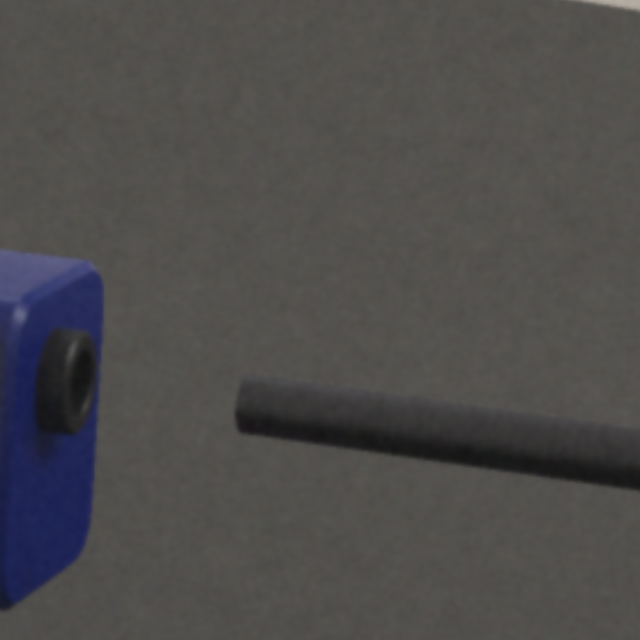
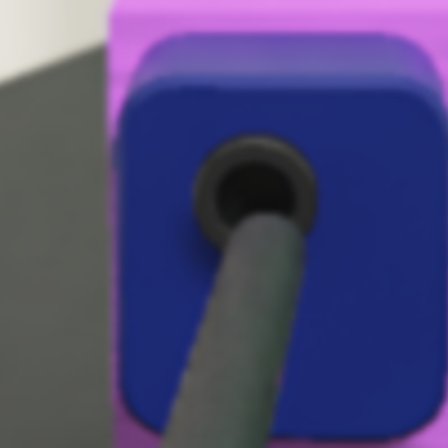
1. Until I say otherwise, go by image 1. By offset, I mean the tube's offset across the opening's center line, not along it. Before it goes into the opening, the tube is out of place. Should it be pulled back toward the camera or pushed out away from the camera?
Pulled back

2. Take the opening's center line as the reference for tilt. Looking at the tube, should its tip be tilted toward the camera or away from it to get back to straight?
toward
